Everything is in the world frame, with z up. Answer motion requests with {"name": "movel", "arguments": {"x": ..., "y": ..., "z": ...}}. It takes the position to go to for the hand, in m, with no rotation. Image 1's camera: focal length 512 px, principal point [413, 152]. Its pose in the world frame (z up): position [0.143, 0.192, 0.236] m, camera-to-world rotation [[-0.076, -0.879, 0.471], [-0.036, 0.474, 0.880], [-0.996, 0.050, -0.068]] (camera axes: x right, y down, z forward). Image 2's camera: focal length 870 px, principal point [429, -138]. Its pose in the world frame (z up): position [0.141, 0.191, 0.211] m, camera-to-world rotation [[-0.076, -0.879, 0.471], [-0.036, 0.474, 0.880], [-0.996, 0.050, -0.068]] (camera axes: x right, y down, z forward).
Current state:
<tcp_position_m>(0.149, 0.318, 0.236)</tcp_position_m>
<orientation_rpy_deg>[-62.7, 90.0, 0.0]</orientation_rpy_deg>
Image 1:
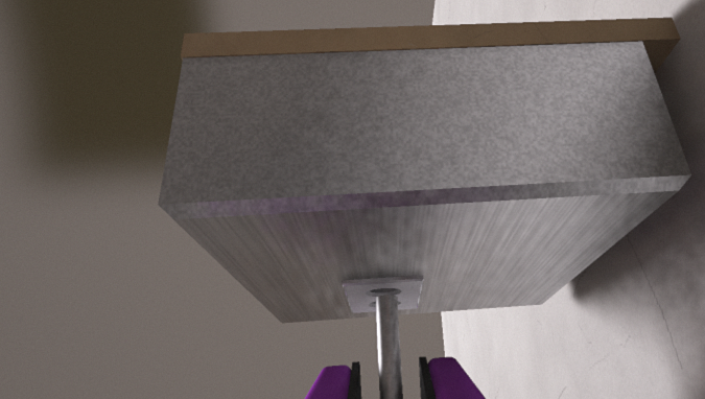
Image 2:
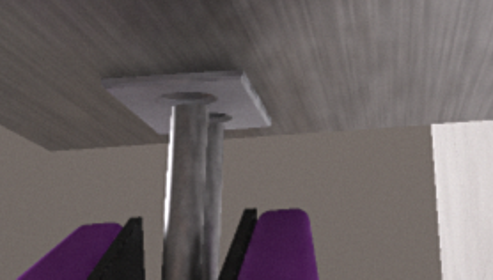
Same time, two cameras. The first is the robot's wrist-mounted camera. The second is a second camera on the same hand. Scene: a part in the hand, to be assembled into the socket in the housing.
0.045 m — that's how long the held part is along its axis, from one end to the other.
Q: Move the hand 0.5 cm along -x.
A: {"name": "movel", "arguments": {"x": 0.144, "y": 0.318, "z": 0.236}}
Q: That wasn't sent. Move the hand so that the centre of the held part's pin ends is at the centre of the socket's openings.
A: {"name": "movel", "arguments": {"x": 0.150, "y": 0.318, "z": 0.237}}
